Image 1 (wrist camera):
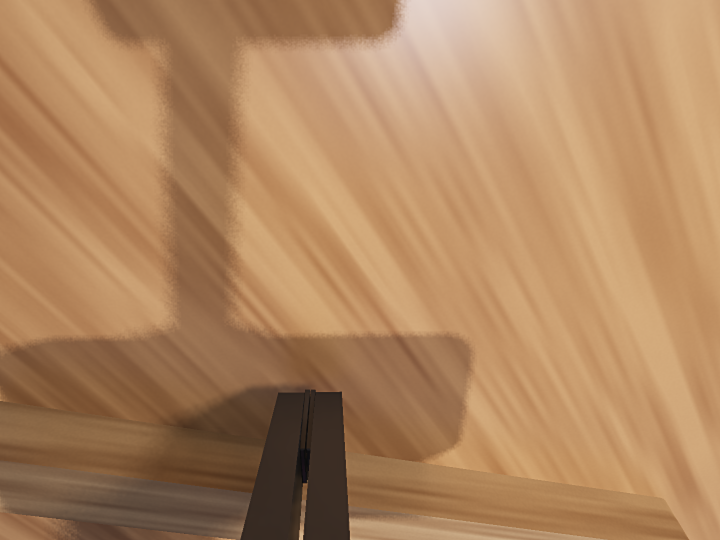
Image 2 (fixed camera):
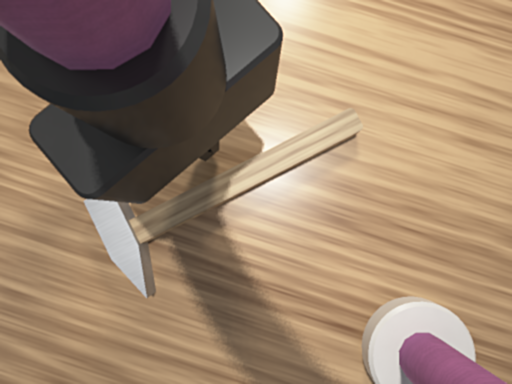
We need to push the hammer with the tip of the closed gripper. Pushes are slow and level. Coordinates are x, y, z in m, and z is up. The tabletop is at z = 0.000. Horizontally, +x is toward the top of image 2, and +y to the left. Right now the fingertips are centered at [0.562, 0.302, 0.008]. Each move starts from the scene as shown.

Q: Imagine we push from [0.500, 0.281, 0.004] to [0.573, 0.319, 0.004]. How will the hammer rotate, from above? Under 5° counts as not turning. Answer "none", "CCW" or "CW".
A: CCW

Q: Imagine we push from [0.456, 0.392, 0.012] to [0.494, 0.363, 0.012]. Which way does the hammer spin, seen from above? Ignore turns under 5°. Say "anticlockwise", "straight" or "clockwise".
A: straight

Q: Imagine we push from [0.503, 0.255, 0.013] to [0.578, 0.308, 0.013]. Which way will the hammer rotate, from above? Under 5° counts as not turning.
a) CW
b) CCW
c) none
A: b

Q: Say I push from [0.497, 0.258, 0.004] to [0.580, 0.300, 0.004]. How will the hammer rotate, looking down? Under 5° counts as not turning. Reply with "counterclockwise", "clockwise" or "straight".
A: counterclockwise

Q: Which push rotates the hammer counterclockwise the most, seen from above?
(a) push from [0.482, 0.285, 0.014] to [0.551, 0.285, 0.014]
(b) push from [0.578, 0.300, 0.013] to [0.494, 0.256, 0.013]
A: (a)

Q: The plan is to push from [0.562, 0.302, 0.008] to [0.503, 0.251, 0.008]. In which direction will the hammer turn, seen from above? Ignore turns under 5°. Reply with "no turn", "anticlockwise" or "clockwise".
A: clockwise
